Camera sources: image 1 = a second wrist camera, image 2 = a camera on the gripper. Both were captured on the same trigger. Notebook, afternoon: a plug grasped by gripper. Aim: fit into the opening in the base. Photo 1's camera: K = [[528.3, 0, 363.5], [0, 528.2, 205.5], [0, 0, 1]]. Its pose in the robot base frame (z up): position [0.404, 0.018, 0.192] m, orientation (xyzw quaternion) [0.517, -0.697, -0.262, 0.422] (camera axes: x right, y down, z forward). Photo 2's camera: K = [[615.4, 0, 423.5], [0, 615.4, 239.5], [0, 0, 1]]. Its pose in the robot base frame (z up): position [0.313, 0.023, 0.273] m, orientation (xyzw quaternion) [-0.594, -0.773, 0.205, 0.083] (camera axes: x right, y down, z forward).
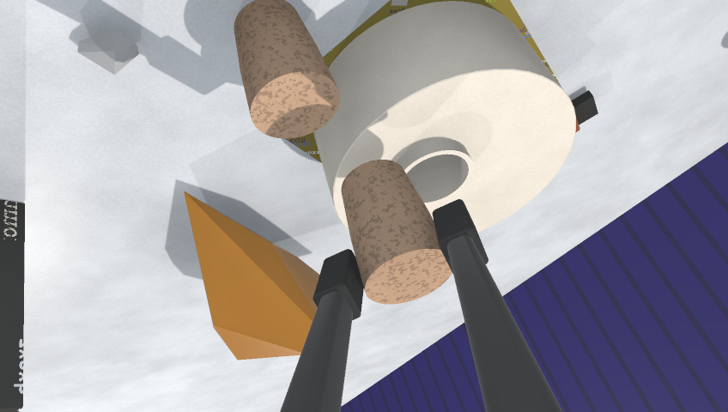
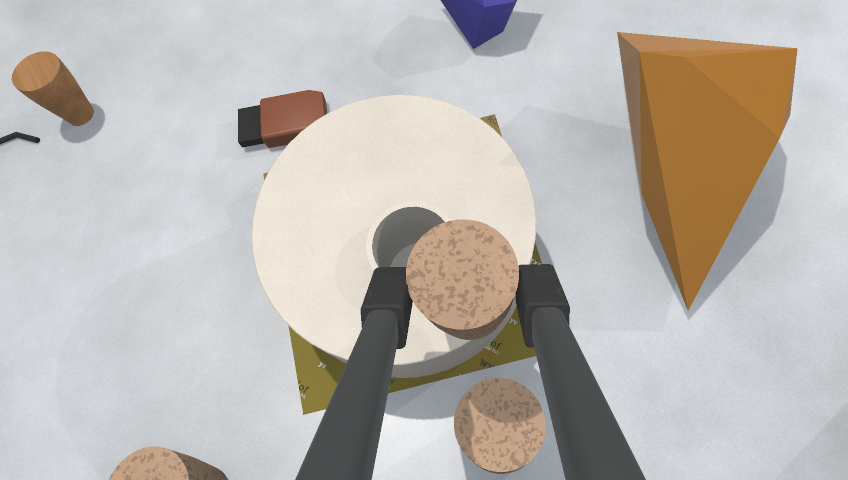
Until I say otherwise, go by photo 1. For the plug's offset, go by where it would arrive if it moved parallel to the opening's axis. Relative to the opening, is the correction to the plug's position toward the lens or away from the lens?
Away from the lens
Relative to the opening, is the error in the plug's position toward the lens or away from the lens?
Toward the lens
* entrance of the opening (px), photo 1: [434, 179]
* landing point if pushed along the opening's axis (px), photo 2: [469, 306]
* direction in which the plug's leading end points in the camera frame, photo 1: [-0.27, -0.74, 0.62]
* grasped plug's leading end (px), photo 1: [373, 183]
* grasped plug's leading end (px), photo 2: [469, 302]
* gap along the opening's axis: 5.8 mm
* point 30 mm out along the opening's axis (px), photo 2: [400, 210]
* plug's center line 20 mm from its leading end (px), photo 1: [391, 230]
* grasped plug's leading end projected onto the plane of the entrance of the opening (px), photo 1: [368, 171]
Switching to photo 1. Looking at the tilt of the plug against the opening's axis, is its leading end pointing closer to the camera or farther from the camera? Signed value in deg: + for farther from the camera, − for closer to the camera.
1.6
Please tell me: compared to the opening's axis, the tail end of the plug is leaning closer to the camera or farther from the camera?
closer
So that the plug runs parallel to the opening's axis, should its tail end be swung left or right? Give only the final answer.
left
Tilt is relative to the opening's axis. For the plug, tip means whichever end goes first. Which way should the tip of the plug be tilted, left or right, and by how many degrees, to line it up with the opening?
Right, 1.5 degrees
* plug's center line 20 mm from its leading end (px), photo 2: [465, 288]
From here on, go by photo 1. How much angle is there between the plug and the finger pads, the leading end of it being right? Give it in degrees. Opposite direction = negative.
-3.0
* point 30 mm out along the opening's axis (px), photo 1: [465, 247]
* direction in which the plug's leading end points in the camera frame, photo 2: [0.12, 0.29, 0.95]
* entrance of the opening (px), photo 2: [411, 244]
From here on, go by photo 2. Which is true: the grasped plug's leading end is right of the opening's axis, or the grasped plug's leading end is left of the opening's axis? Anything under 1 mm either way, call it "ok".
right
